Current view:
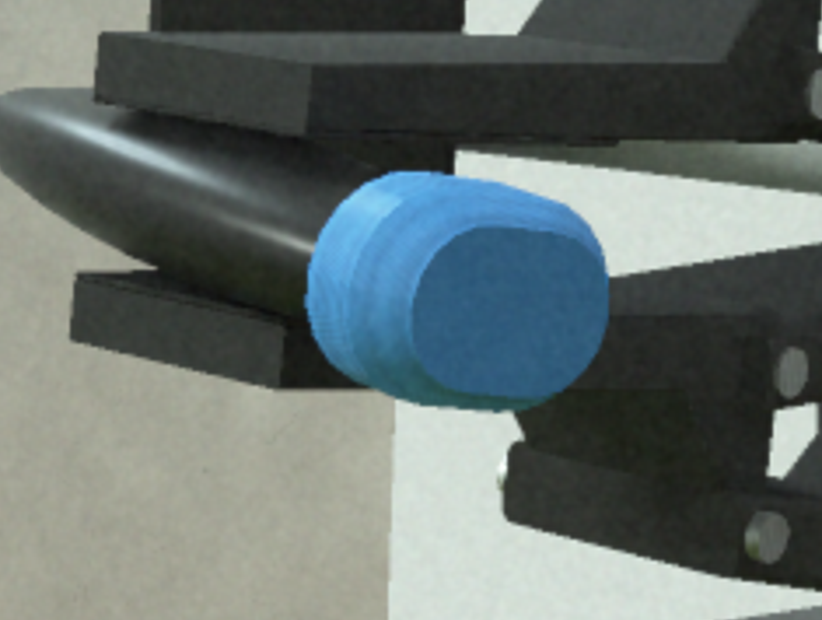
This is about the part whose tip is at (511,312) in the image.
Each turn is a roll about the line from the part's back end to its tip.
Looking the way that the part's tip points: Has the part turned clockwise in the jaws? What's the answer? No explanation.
No

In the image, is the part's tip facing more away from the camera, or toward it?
Toward
